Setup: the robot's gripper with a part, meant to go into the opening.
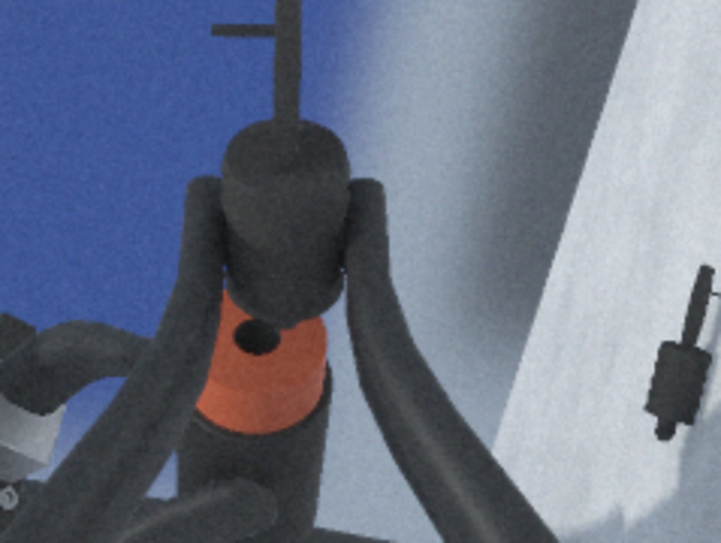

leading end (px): [283, 320]
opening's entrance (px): [257, 336]
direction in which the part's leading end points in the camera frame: [-0.01, 0.73, 0.68]
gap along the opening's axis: 5.3 mm
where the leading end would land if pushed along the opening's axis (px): [281, 346]
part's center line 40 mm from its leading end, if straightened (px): [303, 84]
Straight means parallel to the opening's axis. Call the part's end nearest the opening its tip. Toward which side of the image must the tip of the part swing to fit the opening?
Left
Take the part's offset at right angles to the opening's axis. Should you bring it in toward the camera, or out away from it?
Out away from it
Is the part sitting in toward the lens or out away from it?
in
